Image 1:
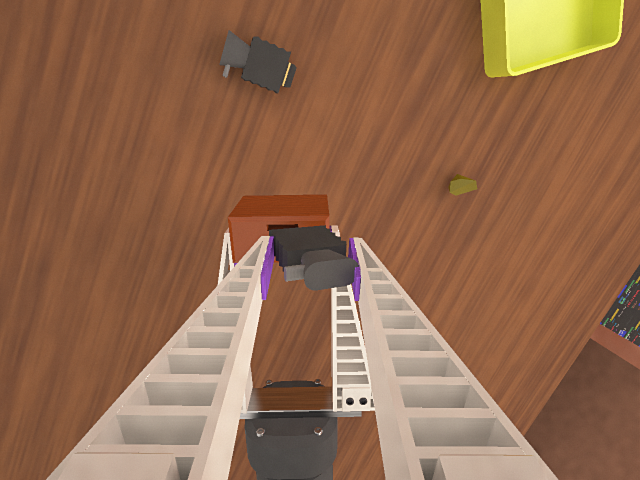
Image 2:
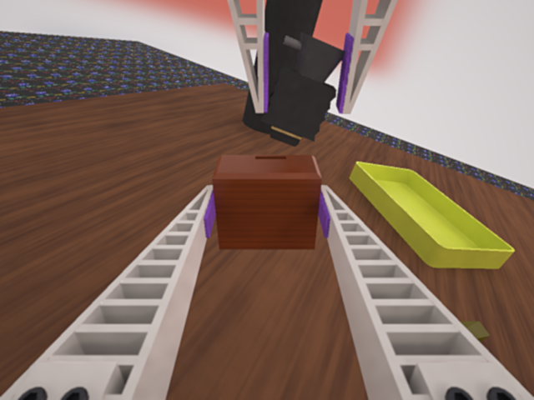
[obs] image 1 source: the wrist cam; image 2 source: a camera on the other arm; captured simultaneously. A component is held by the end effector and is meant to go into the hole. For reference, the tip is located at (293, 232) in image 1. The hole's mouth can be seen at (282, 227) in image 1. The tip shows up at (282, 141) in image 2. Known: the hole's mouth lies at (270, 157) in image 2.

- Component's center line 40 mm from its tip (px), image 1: (325, 267)
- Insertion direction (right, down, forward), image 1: [-0.01, -0.36, 0.93]
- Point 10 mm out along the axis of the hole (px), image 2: (270, 138)
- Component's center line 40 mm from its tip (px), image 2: (318, 57)
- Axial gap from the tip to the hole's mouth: 8.4 mm
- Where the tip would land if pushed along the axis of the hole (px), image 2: (282, 157)
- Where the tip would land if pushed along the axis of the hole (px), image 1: (294, 226)
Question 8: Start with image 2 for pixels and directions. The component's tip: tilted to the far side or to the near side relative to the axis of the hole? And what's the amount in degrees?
Near side, 1 degree
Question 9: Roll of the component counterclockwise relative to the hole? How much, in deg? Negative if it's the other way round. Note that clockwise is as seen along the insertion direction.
-3
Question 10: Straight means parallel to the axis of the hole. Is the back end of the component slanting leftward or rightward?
It slants rightward.
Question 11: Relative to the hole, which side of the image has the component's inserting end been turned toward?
Left
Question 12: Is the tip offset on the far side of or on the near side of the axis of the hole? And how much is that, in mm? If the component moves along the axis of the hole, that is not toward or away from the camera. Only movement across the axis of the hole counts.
Far side, 0.4 mm
